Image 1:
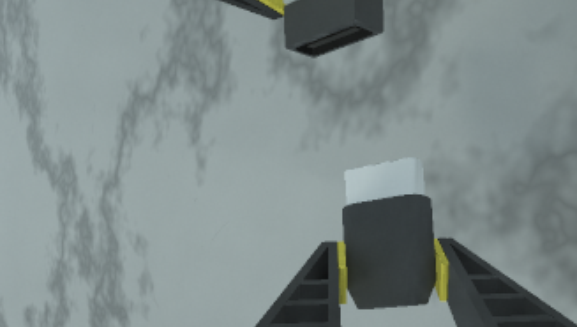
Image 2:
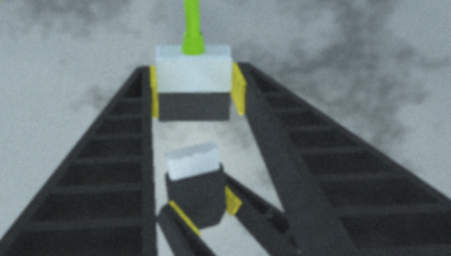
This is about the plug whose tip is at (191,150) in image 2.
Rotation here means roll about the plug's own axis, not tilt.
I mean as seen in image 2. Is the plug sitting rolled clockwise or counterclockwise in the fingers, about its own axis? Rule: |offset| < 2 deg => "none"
clockwise
